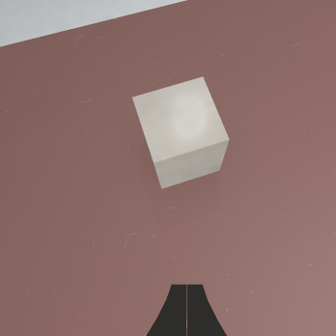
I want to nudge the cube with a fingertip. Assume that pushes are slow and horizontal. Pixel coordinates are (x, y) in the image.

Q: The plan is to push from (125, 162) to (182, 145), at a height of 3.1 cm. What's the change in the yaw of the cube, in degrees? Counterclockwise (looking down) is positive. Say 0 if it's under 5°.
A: 20
